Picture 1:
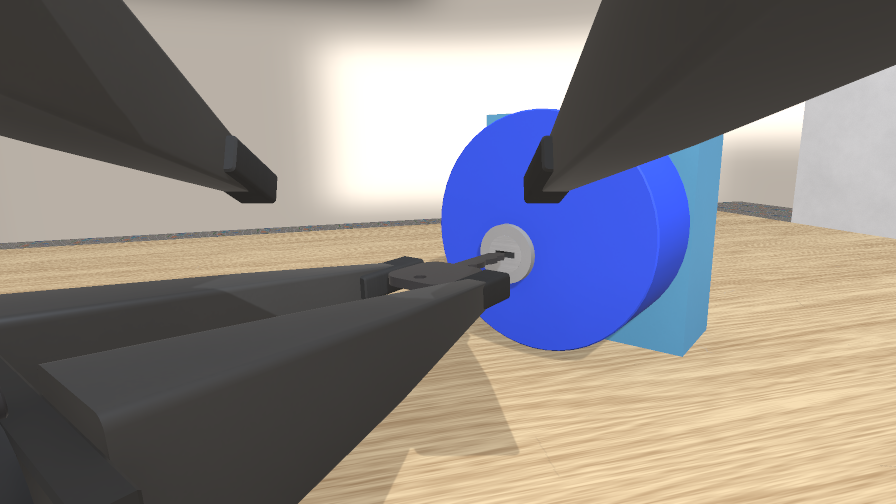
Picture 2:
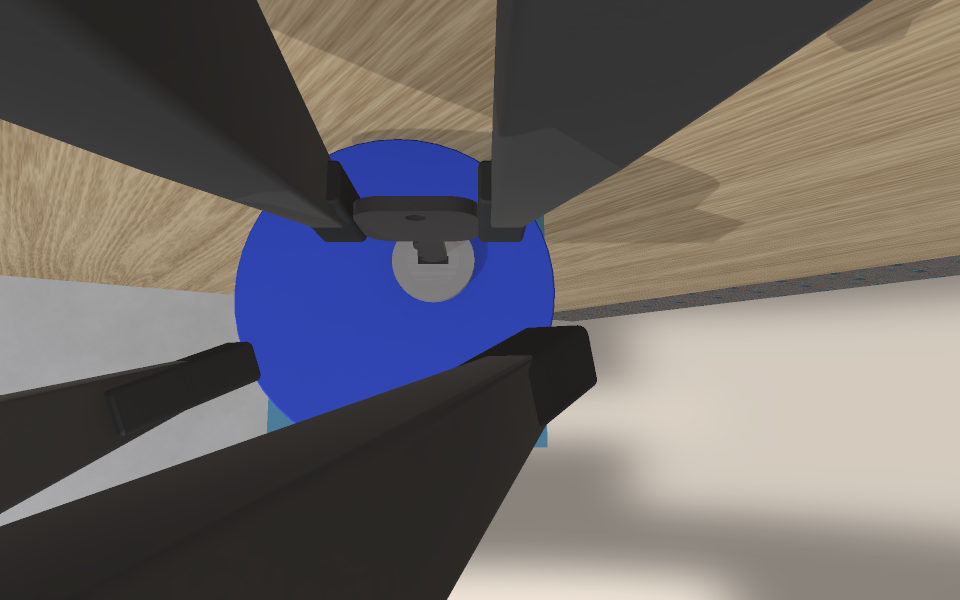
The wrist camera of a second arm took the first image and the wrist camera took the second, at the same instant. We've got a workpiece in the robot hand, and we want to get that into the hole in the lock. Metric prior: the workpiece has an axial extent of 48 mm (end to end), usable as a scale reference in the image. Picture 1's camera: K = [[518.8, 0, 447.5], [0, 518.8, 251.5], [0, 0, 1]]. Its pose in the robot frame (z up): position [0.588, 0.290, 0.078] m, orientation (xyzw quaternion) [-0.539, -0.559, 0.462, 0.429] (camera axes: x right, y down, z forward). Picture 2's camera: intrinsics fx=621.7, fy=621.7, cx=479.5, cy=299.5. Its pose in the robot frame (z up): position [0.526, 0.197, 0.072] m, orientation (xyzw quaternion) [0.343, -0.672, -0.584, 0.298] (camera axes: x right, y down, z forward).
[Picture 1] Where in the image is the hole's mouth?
(504, 254)
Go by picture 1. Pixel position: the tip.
(501, 255)
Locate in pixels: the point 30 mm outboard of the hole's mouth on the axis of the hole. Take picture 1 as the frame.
(453, 270)
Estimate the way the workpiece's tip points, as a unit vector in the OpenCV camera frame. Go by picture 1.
[0.63, -0.17, 0.76]
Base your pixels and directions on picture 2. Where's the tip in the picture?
(432, 258)
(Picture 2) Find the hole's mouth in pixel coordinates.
(433, 260)
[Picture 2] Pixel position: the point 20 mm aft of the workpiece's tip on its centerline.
(426, 240)
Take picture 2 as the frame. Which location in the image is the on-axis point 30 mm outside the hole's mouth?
(422, 231)
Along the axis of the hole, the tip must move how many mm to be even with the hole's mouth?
2 mm
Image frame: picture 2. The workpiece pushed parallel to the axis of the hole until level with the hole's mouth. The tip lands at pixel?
(433, 260)
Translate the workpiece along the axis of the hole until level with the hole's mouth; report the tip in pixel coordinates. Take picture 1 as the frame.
(504, 254)
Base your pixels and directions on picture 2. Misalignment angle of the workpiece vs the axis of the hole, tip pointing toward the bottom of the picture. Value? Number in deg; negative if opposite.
0
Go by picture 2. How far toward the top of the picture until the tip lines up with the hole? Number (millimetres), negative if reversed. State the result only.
0
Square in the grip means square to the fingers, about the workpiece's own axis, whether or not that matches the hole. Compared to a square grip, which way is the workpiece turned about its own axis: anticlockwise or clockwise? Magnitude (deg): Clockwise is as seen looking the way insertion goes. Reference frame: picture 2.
0 degrees
